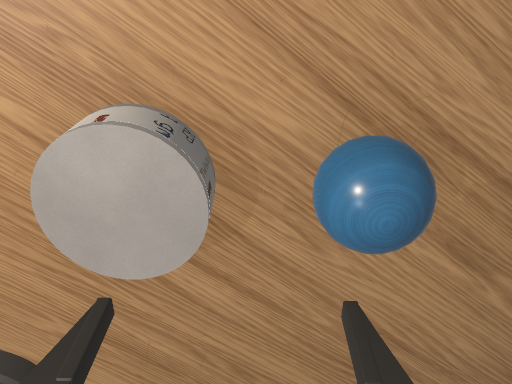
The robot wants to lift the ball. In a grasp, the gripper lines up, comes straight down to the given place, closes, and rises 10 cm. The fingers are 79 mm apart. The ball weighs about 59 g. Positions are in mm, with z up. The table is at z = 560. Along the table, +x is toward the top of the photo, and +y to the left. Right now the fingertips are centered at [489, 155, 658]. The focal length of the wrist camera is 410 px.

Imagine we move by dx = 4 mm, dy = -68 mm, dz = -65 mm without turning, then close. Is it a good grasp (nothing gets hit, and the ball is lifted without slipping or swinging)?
Yes
